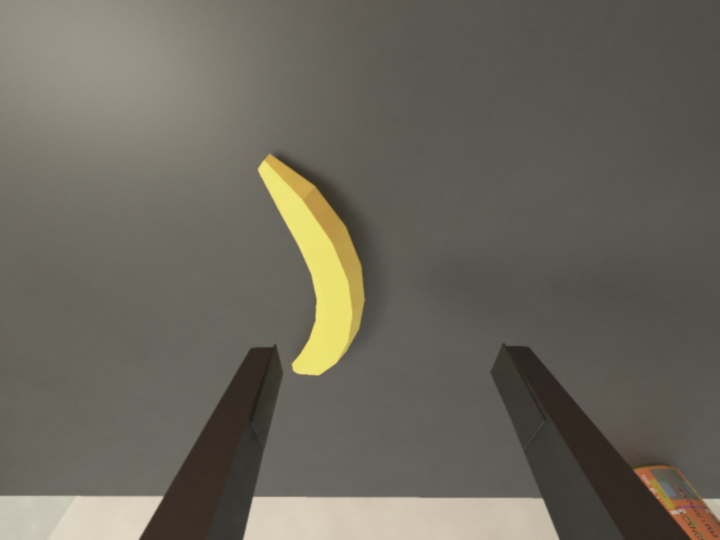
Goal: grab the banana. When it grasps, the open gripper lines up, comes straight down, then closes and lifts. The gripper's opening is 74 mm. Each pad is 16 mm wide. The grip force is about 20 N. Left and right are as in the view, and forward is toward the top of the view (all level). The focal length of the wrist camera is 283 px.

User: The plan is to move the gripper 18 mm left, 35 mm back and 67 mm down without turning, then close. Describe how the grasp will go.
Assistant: It's held firmly, and lifts cleanly.

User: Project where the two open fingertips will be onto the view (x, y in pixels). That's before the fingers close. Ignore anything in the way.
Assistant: (285, 304) and (406, 304)

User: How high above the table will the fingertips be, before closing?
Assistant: 8 mm
